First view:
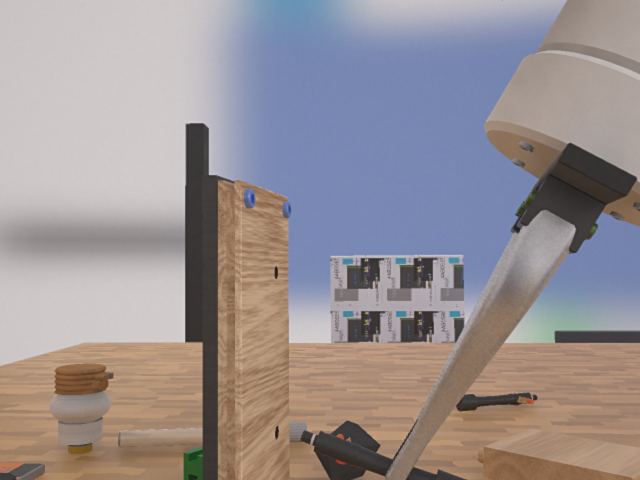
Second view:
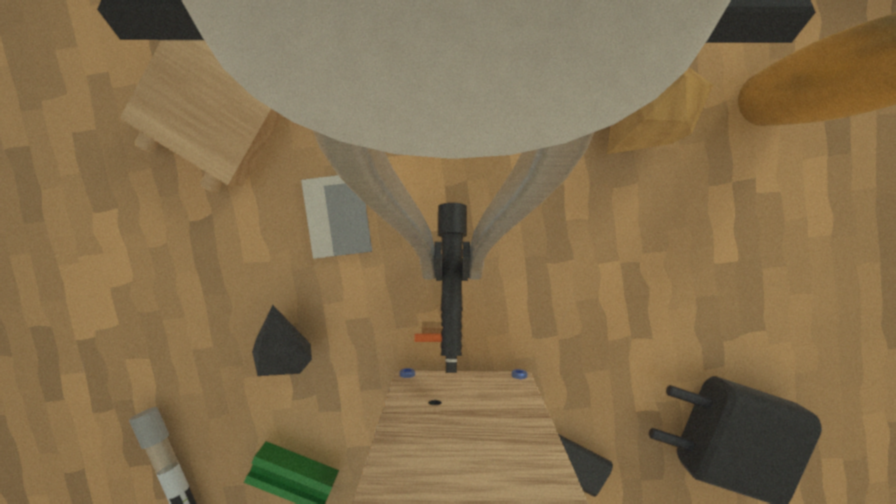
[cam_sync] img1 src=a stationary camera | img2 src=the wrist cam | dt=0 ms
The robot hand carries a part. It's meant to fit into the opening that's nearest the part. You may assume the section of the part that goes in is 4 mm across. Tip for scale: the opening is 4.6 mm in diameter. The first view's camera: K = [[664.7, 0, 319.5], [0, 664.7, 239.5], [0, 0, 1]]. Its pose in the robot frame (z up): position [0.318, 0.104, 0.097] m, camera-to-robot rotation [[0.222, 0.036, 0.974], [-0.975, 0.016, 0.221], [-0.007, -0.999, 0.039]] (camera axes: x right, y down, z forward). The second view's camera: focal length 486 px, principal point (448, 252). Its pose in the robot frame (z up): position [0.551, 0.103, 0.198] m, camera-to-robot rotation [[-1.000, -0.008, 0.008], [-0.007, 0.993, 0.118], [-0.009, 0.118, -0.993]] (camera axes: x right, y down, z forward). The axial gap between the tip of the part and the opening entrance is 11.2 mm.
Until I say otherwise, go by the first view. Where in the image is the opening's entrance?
(276, 432)
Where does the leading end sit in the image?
(302, 435)
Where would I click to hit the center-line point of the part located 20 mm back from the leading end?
(355, 455)
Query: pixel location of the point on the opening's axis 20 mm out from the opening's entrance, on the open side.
(329, 435)
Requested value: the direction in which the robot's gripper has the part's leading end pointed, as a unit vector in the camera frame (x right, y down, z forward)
[-0.93, -0.28, 0.22]
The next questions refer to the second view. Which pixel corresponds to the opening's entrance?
(435, 402)
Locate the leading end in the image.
(451, 372)
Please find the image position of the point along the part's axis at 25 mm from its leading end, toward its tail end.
(451, 299)
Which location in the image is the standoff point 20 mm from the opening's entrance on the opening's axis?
(435, 346)
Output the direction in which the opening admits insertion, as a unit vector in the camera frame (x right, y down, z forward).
[-0.01, 0.99, 0.12]
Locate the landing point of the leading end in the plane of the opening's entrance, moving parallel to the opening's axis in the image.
(450, 403)
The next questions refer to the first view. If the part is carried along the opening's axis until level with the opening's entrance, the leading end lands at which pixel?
(272, 433)
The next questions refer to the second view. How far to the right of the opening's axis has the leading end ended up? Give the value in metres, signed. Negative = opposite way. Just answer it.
0.006
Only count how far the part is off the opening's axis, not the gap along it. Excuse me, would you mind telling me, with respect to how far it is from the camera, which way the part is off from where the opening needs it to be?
Too near the camera
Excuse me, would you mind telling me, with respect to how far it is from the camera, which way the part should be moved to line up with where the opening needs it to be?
Farther from the camera
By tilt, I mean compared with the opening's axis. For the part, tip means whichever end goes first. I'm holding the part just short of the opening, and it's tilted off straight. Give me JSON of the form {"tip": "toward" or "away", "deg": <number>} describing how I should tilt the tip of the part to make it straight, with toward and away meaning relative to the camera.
{"tip": "away", "deg": 17}
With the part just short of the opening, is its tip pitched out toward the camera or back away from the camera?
Out toward the camera
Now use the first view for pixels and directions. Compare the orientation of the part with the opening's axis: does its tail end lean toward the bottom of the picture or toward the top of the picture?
Down
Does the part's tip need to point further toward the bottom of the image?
Yes
